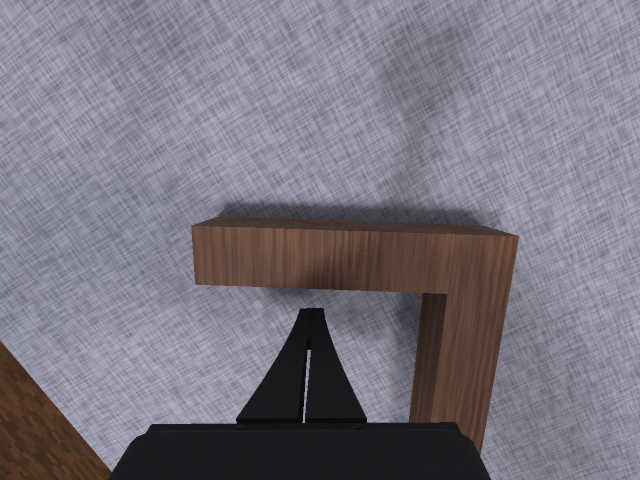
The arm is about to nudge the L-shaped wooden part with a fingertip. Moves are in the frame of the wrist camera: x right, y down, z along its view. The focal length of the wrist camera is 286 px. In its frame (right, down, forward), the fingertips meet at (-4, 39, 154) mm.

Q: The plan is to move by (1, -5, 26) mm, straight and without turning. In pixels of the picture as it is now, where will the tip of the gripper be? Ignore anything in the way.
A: (314, 292)

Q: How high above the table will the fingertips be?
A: -11 mm

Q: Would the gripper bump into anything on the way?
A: Yes
